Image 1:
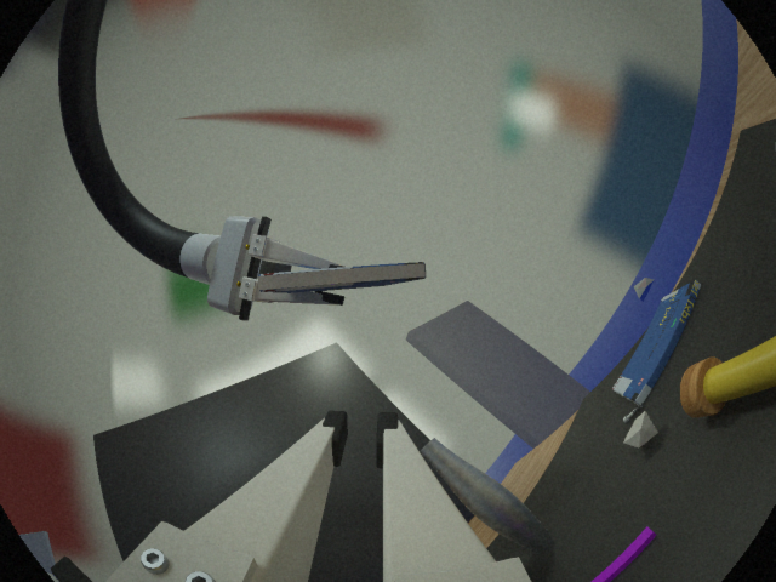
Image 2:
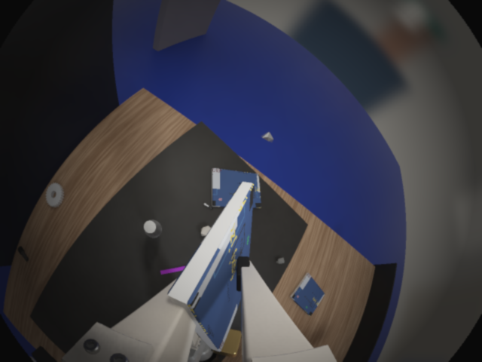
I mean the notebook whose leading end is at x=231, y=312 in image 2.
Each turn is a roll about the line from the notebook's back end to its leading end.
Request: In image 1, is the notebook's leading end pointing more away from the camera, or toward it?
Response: Toward

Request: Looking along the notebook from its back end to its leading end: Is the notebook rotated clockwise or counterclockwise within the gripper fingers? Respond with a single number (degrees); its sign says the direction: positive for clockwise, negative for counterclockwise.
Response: 16.9
